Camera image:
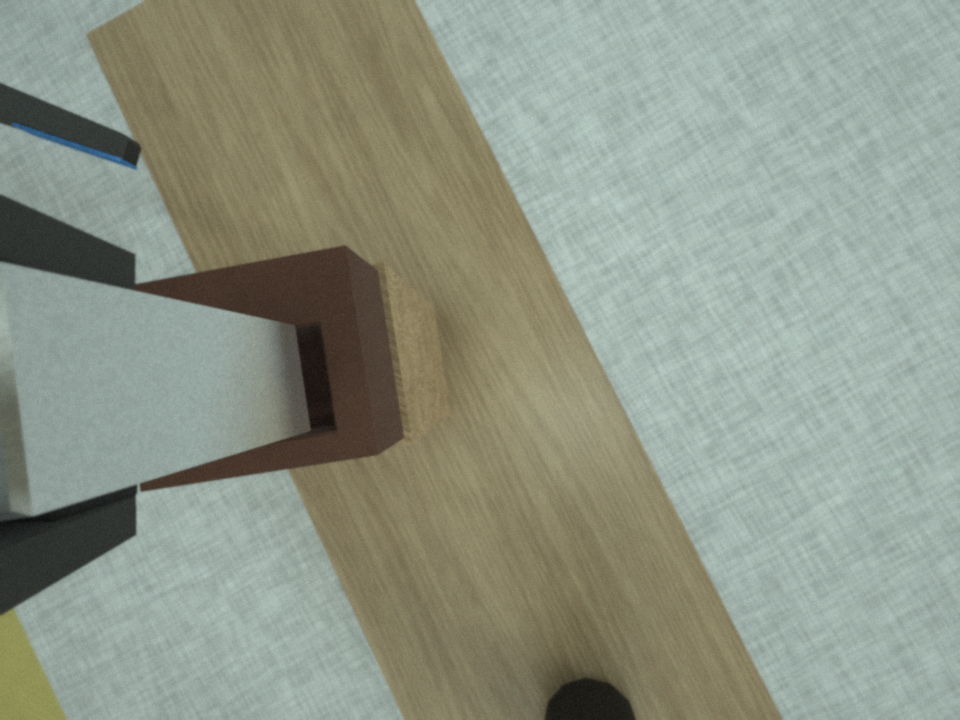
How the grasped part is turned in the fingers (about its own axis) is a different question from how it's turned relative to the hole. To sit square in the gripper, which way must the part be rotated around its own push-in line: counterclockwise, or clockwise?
It must be rotated clockwise, by 8 degrees.

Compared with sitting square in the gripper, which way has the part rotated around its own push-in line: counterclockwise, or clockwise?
It has rotated counterclockwise, by 8 degrees.
